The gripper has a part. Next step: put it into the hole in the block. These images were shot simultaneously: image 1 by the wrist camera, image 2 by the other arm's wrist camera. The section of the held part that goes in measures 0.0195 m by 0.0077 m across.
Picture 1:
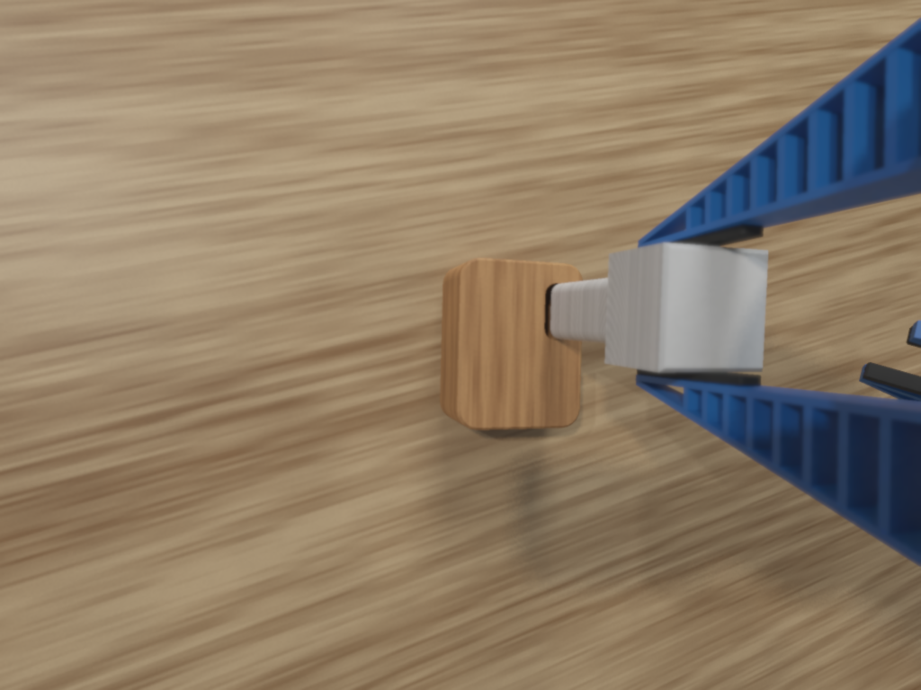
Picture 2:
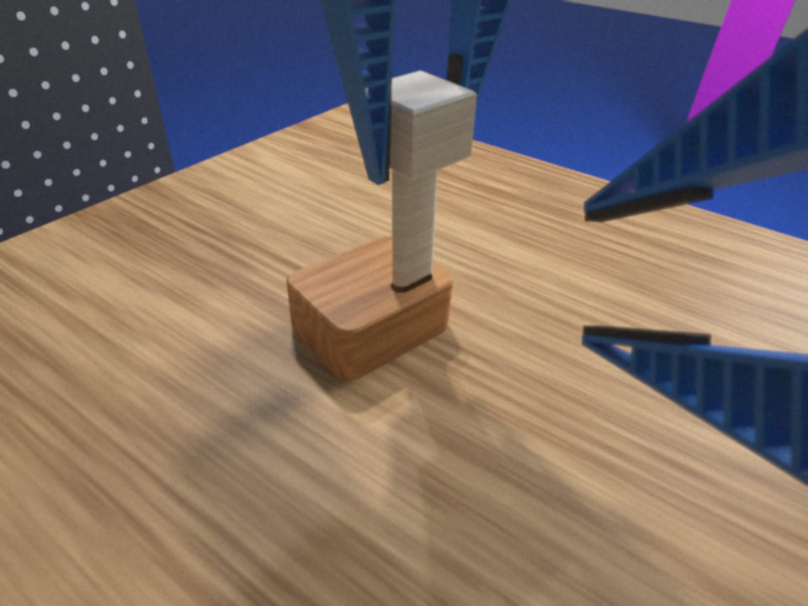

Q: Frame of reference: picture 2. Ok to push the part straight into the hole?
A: Yes. It's lined up and straight, so guide it straight in.
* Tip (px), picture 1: [561, 311]
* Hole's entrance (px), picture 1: [555, 311]
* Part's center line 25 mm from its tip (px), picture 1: [597, 310]
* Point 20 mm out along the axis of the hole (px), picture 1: [583, 309]
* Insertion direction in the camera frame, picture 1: [-0.28, -0.01, 0.96]
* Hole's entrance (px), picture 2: [411, 281]
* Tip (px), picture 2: [412, 275]
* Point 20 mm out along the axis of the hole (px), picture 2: [414, 240]
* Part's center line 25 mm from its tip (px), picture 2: [413, 223]
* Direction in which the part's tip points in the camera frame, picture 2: [-0.01, 0.76, 0.65]
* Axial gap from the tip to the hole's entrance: 3.4 mm
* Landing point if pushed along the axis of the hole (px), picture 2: [412, 281]
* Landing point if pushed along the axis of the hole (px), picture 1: [556, 311]
